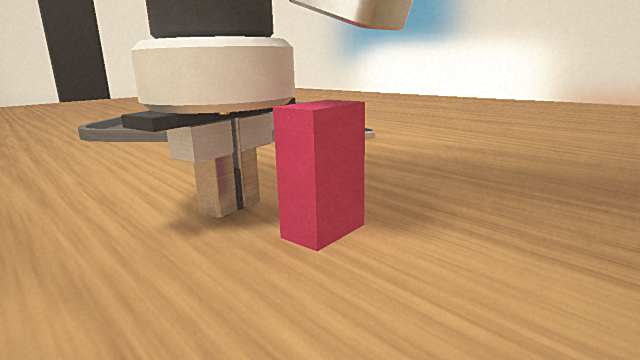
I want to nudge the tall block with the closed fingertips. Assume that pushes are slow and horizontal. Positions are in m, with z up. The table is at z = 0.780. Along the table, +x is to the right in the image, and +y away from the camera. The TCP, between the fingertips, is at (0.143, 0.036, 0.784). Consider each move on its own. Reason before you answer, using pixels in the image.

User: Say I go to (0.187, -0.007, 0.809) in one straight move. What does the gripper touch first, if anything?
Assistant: Path of the gripper's tip: (230, 206) to (307, 184)
Height above the table: 0.004 m to 0.029 m
After 0.037 m, a finger hits the tall block at (272, 107).
Answer: The tall block

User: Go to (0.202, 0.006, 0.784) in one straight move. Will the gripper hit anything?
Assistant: Path of the gripper's tip: (230, 206) to (341, 226)
Height above the table: 0.004 m to 0.004 m
After 0.009 m, the body of the gripper hits the tall block at (279, 106).
Answer: Yes.

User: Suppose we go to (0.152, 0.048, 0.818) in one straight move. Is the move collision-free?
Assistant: Path of the gripper's tip: (230, 206) to (245, 140)
Height above the table: 0.004 m to 0.038 m
Nothing is in the way.
Answer: Yes.

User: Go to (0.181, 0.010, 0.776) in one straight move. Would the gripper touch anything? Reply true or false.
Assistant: Path of the gripper's tip: (230, 206) to (298, 239)
Height above the table: 0.004 m to -0.004 m
After 0.007 m, the body of the gripper hits the tall block at (277, 106).
Answer: true
